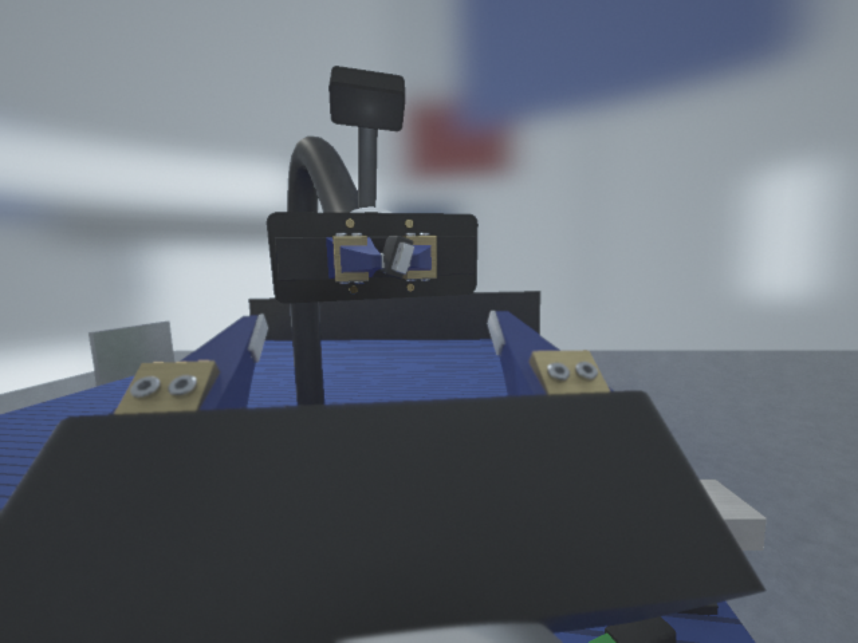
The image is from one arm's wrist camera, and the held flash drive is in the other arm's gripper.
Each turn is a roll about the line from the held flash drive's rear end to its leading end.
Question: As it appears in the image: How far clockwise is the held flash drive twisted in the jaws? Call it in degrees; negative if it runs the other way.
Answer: 20
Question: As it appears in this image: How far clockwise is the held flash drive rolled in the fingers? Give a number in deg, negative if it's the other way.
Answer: 20
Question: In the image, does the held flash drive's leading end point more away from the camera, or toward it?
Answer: toward
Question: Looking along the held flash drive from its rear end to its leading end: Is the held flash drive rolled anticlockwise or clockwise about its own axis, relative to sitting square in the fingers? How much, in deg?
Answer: 20° anticlockwise
